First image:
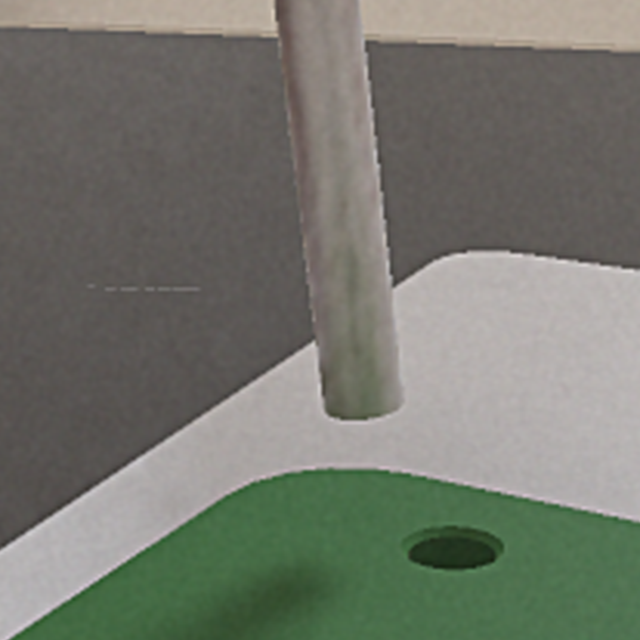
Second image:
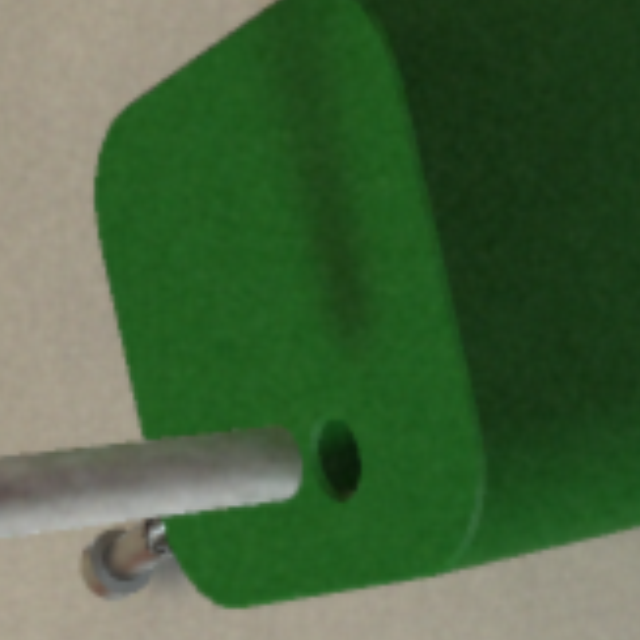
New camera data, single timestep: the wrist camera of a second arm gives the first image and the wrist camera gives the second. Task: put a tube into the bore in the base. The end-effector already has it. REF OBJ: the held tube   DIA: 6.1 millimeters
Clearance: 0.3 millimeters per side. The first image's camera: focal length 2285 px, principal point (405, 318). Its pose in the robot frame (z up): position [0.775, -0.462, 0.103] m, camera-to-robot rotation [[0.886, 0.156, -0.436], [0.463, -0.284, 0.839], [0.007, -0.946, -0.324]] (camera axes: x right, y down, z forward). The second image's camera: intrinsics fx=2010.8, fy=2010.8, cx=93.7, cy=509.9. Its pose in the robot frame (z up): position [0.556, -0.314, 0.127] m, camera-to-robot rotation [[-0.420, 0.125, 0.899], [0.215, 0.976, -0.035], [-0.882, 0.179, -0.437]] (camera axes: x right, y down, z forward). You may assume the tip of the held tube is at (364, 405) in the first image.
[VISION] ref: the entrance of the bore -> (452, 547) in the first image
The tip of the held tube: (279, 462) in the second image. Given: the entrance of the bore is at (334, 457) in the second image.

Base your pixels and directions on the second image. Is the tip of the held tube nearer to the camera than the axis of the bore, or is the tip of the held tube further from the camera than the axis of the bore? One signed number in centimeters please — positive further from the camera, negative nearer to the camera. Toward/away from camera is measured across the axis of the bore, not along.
-0.75
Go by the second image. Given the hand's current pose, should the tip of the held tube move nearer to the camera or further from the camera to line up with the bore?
Further
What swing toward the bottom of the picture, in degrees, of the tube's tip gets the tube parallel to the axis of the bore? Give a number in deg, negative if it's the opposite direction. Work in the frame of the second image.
-3.4
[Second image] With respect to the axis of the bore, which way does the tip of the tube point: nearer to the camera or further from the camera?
Further
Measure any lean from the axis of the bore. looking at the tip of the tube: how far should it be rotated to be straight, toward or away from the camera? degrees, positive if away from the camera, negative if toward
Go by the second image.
-5.3°
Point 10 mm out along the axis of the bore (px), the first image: (454, 424)
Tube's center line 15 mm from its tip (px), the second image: (125, 481)
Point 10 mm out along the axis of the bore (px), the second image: (237, 477)
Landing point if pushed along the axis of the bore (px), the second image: (381, 442)
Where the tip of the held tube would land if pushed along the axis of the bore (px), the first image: (363, 528)
